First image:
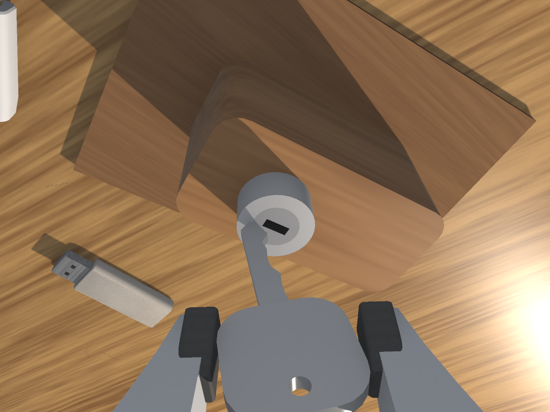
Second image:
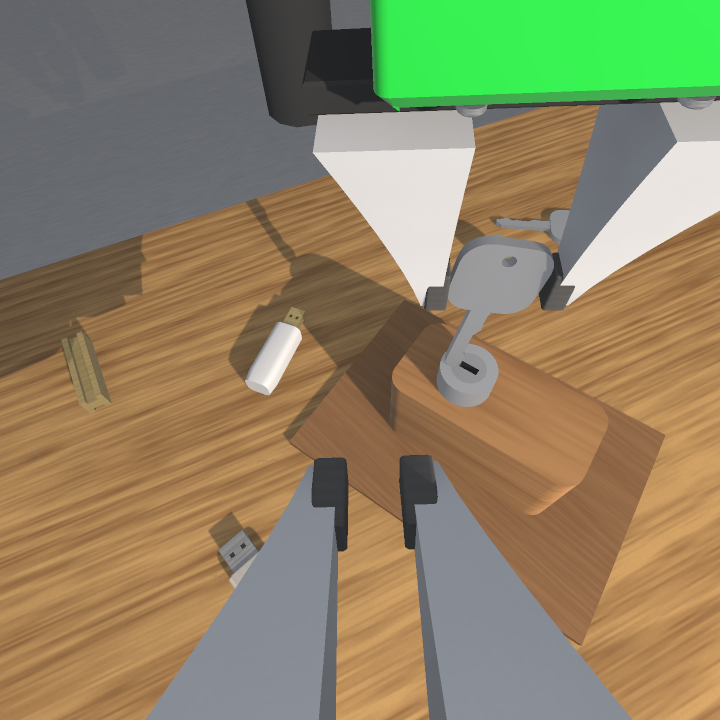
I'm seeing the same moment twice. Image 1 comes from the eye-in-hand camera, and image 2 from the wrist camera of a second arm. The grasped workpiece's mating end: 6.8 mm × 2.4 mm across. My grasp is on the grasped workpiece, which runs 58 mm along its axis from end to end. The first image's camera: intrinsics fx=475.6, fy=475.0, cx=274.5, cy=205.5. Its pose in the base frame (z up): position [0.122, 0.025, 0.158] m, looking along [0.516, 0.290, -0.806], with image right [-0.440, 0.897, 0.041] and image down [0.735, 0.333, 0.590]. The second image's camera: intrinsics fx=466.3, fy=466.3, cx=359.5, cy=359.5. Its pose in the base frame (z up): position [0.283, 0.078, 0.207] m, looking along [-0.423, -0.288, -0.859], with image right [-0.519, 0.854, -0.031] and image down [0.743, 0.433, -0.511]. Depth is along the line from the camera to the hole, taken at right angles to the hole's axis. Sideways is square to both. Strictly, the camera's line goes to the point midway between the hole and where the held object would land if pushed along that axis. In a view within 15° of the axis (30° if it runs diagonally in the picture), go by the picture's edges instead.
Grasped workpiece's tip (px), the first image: (252, 225)
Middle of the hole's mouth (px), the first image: (275, 227)
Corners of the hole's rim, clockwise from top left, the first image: (266, 218), (289, 228), (284, 235), (262, 225)
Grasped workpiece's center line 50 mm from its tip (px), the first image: (296, 378)
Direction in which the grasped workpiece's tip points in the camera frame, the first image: [-0.20, -0.52, 0.83]
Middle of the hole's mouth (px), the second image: (469, 368)
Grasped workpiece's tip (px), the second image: (451, 363)
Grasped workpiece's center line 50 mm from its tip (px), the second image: (504, 265)
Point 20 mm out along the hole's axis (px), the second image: (479, 337)
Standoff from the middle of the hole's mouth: 0 mm
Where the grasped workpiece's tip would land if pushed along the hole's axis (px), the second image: (451, 364)
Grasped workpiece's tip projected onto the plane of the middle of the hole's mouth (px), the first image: (252, 224)
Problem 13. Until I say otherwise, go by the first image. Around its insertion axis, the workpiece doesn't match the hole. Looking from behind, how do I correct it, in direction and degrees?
Clockwise by 32°
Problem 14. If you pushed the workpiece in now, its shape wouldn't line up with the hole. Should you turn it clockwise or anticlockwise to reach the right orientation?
Turn it clockwise.
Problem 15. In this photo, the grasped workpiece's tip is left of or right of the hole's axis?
Left
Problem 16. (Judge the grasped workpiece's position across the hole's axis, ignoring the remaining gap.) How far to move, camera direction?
1 mm away from the camera.
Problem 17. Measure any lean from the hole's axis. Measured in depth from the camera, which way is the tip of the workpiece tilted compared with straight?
Away from the camera
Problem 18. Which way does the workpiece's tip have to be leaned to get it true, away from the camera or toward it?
Toward
